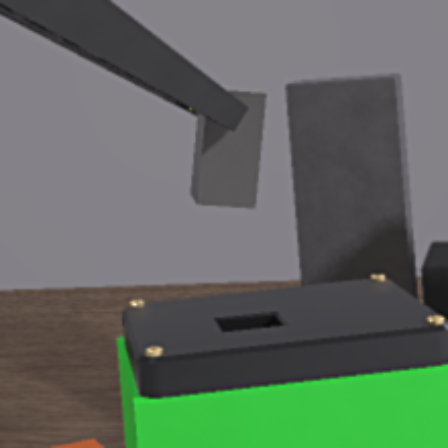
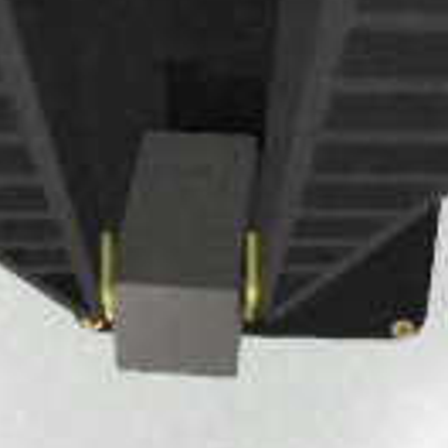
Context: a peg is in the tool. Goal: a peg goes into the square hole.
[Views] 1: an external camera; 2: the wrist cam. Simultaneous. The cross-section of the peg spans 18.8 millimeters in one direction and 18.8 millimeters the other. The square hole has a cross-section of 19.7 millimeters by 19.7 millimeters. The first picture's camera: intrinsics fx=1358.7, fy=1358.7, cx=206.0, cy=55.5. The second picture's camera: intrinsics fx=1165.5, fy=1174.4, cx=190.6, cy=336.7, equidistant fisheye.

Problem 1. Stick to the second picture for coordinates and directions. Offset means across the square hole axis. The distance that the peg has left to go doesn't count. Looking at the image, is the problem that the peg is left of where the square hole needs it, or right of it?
It's left of it.

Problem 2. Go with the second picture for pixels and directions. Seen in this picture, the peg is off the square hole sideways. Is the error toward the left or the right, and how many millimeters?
Toward the left, 1.7 mm

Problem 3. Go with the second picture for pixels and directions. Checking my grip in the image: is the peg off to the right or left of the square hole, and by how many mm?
Left, 1.7 mm

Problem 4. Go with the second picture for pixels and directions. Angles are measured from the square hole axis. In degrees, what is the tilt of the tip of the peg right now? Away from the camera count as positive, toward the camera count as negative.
-10°

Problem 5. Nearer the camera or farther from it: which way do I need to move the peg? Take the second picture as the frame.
Farther from it.

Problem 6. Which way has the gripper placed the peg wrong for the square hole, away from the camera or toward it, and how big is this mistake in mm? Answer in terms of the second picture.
Toward the camera, 6.0 mm.

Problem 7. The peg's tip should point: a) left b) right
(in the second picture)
a

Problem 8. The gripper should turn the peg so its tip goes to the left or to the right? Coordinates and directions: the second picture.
So the tip goes to the left.
